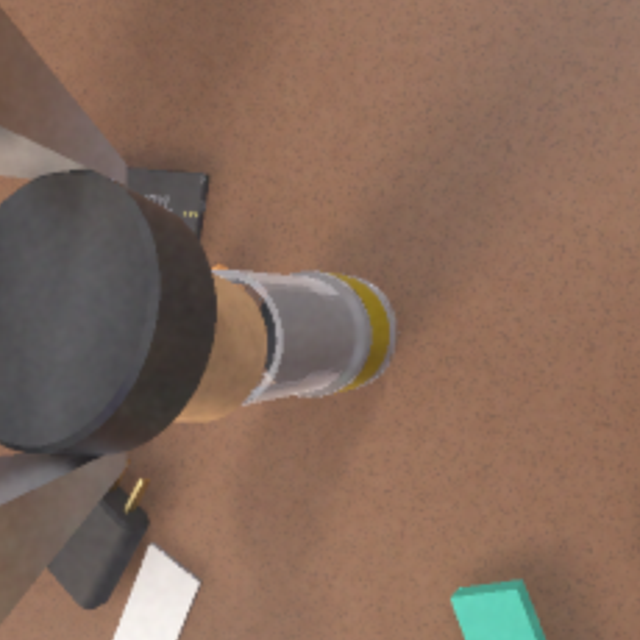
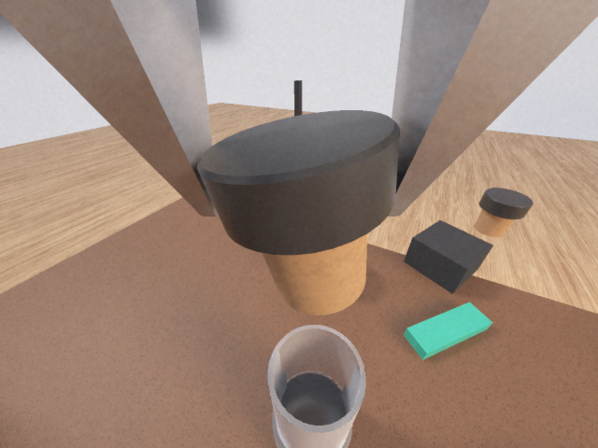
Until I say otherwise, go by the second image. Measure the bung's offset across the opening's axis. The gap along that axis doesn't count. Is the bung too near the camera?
No
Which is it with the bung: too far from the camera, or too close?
Too far from the camera, 16 mm.
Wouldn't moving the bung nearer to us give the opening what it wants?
Yes
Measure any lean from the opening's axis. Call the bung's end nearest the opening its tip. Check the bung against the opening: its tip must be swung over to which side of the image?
Left
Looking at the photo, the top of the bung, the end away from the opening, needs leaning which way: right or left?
right
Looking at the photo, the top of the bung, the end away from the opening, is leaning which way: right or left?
left
